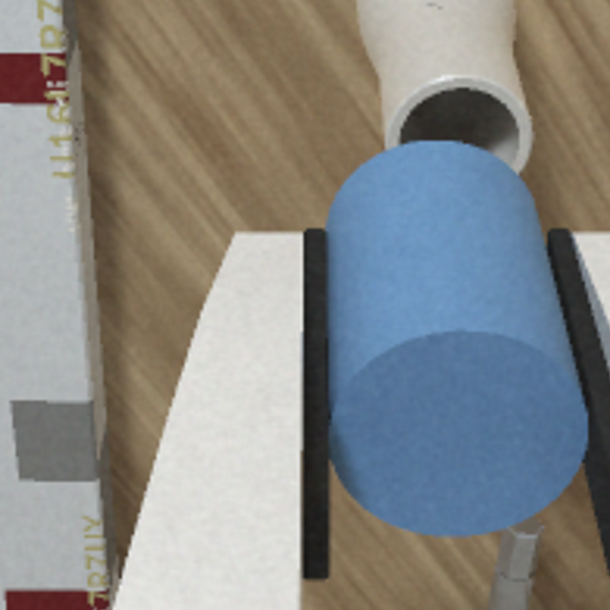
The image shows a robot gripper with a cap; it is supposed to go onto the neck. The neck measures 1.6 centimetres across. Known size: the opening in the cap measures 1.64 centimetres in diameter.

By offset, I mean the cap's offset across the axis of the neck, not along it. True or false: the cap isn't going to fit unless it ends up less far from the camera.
False
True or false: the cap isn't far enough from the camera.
True
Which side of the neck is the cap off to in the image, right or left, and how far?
Left, 4 mm
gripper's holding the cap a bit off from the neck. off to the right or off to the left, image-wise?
to the left
